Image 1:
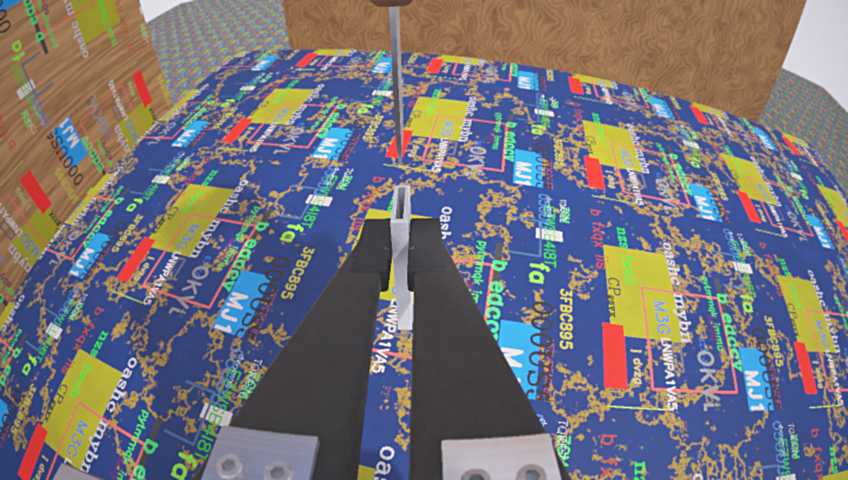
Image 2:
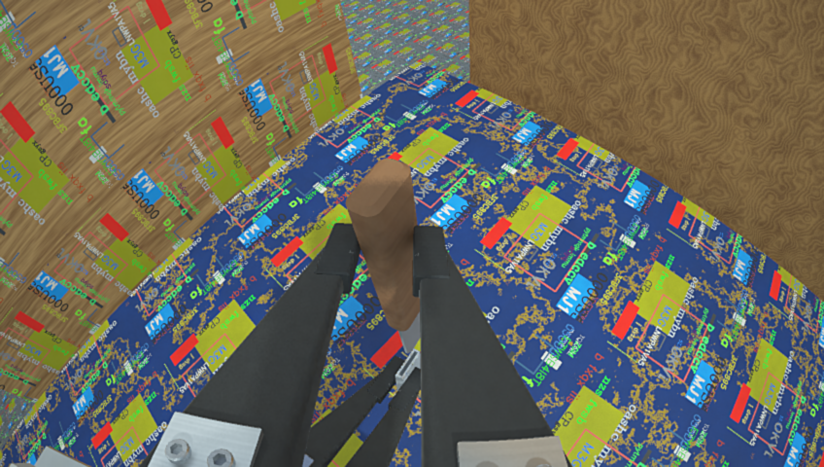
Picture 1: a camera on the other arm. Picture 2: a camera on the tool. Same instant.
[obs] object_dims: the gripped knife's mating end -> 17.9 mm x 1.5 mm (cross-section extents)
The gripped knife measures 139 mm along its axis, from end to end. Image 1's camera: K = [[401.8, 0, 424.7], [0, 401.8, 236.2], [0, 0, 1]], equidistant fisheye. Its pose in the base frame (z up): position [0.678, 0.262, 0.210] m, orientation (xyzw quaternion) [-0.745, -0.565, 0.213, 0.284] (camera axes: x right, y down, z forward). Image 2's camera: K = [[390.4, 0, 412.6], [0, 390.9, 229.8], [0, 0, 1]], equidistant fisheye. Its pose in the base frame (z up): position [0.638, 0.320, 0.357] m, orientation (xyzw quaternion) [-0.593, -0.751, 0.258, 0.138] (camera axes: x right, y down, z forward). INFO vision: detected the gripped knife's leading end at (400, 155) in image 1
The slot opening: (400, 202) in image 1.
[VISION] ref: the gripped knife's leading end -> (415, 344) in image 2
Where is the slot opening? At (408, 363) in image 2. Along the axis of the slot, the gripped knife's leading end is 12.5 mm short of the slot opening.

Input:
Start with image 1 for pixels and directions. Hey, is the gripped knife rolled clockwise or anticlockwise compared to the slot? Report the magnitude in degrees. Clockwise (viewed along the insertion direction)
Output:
0°

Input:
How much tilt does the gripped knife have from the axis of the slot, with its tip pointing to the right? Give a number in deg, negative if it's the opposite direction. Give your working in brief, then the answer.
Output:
Tip at (400, 155)
30 mm back along its center line: (396, 66)
If it were straight, that would be at (397, 61)
The difference has a component of 1.1 px to the left
At about 3.59 px/mm, that's 1.1 / 3.59 = 0.3 mm
Its tail end leans asin(0.3 / 30) = 1° that way, so its tip points to the right
Final answer: 1

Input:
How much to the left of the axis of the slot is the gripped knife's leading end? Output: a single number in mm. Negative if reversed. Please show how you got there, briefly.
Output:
Tip at (400, 155), slot at (400, 202)
Gap along the axis ≈ 12.5 mm
Pushed straight in, it lands at (402, 189)
Its miss has a component of 2.1 px to the right
Scale that way ≈ 3.1 px/mm
Offset = 2.1 / 3.1 = 0.7 mm
Final answer: -0.7

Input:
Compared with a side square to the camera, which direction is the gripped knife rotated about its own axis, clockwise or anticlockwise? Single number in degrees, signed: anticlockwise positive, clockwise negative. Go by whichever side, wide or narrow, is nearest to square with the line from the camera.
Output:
-3

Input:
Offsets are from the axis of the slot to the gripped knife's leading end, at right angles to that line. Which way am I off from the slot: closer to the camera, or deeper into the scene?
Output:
Deeper into the scene.

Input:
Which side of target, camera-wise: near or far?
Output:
Far.

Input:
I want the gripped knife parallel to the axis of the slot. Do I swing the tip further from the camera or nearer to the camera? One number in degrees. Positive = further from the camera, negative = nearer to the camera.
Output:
-9

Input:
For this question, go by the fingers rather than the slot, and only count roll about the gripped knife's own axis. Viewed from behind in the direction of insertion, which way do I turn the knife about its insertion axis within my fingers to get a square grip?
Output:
Anticlockwise

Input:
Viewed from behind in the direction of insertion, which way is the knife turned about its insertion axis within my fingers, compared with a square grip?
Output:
Clockwise
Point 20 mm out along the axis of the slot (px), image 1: (398, 143)
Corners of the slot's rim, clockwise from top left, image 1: (398, 187), (405, 187), (403, 218), (395, 218)
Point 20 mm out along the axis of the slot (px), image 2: (408, 349)
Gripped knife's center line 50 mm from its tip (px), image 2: (407, 310)
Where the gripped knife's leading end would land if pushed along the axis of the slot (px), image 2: (415, 353)

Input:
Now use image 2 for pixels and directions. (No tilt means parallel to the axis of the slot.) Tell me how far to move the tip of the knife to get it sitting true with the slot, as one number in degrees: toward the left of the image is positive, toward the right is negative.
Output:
5°

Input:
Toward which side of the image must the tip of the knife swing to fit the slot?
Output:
Left

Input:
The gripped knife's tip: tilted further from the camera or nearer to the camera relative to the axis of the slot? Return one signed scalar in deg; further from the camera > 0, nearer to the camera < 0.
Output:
8

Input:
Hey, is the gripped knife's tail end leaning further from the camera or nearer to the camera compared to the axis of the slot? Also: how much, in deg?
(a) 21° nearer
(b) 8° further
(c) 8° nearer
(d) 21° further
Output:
c

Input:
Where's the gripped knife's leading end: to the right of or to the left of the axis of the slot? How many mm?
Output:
Right, 4.3 mm
